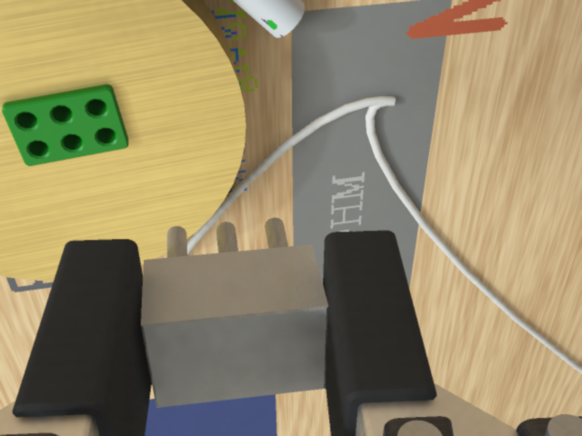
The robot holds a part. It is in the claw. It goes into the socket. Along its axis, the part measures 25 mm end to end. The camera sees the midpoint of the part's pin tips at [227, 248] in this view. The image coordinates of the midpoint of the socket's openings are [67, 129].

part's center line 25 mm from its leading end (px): [239, 359]
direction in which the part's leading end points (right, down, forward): [-0.14, -0.59, 0.79]
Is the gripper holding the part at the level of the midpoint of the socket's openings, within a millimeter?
no
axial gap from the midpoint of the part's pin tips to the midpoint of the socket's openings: 58.3 mm
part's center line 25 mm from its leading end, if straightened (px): [248, 367]
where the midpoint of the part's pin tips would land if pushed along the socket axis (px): [197, 74]
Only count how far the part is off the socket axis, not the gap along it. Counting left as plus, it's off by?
-29.6 mm
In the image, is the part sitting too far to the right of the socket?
Yes
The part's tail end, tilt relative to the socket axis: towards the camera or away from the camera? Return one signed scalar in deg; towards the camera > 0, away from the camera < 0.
4
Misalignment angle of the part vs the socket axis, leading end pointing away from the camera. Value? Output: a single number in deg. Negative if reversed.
4
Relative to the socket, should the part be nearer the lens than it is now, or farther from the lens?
Farther
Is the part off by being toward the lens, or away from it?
Toward the lens, 14.5 mm.
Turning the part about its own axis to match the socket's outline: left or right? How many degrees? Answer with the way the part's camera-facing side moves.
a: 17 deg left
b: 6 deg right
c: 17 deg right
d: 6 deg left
d
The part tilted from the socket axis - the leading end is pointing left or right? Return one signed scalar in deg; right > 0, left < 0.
3
